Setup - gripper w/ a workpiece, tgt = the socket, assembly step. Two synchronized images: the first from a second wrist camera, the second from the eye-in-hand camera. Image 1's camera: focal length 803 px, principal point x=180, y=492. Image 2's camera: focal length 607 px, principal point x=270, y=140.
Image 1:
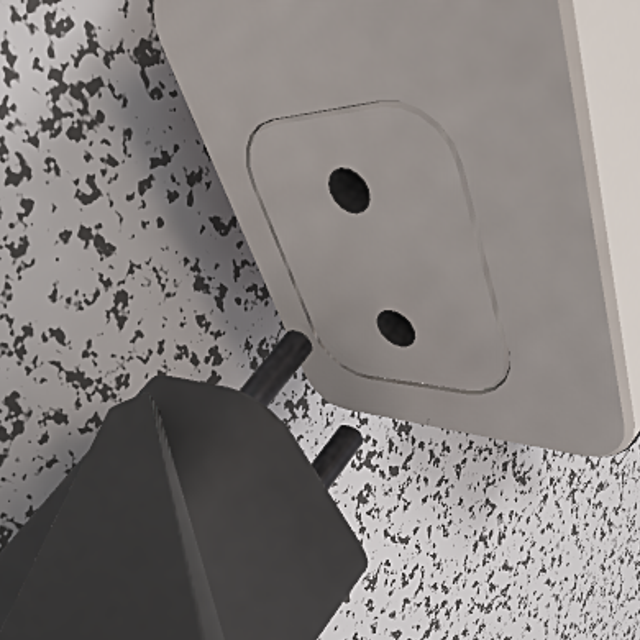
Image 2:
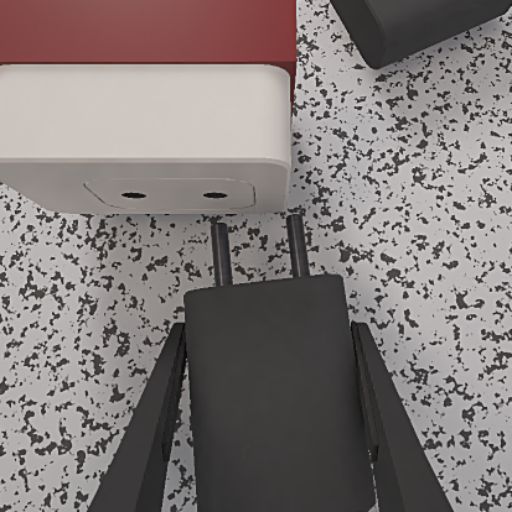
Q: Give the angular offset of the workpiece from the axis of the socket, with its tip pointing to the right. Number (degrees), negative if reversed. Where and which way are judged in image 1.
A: -5.3

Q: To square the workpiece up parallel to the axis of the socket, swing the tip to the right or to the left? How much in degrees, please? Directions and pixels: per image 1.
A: right, 5.3 degrees

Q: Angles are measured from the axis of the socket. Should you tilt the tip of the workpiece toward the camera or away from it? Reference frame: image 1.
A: away

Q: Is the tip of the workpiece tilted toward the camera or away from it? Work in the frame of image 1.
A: toward

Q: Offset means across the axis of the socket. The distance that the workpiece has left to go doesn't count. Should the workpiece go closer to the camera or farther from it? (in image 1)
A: Closer
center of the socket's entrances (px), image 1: x=373, y=263
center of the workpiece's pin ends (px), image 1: x=328, y=388
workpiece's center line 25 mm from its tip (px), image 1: x=225, y=520
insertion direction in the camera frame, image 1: [0.66, -0.67, 0.34]
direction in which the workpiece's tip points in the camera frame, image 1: [0.60, -0.75, 0.27]
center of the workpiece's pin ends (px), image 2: x=256, y=219
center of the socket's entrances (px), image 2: x=174, y=195
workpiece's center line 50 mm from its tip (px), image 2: x=279, y=437
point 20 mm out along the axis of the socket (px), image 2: x=170, y=282
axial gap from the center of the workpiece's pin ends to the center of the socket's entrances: 3.2 mm
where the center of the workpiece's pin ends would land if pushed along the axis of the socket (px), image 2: x=256, y=207
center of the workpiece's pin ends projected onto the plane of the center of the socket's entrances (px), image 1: x=341, y=374
